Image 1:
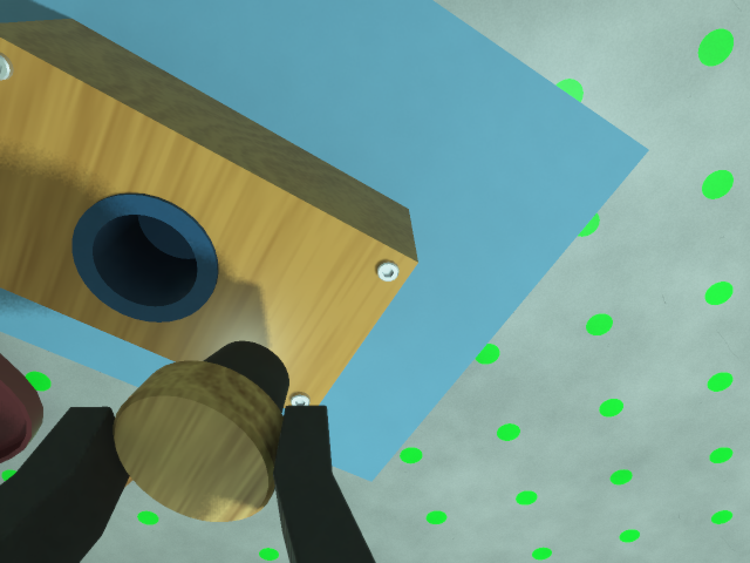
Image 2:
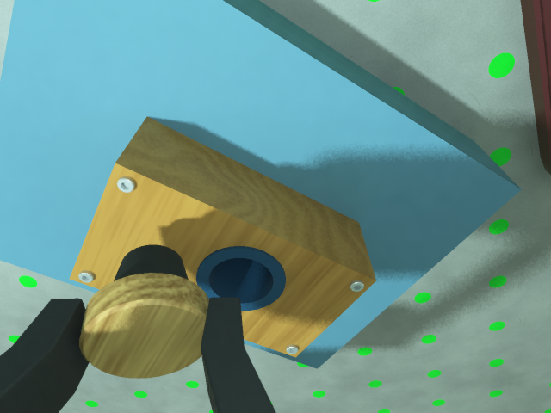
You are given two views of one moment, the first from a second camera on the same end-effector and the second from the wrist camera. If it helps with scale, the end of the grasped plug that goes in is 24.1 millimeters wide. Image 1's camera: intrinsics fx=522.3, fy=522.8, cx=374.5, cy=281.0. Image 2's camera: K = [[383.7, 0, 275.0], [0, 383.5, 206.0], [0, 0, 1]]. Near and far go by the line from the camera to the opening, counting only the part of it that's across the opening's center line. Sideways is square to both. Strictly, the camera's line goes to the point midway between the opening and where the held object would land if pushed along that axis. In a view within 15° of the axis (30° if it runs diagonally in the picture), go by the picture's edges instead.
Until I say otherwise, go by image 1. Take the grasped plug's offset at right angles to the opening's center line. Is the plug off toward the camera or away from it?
away
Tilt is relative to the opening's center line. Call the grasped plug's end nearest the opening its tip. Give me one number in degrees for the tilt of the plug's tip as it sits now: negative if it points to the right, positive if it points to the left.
-11.5°
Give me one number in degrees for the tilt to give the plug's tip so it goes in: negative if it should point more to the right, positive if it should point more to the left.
+11.5°
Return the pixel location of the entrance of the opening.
(145, 262)
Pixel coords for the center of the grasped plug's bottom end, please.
(251, 374)
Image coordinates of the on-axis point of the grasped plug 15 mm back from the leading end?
(222, 416)
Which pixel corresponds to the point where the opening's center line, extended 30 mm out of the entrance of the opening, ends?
(86, 331)
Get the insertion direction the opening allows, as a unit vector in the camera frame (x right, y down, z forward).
[-0.01, -0.48, 0.88]
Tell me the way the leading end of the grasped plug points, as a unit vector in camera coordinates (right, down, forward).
[0.20, -0.43, 0.88]
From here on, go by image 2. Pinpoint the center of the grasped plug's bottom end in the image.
(152, 266)
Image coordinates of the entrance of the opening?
(241, 281)
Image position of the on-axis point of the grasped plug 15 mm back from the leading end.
(151, 303)
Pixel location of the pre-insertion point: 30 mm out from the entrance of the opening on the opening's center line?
(235, 350)
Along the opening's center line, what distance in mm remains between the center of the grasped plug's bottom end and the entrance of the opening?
14.9 mm
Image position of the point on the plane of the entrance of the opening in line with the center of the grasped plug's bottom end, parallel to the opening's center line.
(163, 236)
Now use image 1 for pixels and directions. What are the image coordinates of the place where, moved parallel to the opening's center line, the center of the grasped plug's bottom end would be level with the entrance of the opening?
(262, 339)
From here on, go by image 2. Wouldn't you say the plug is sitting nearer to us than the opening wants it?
Yes
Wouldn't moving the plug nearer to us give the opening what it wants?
No
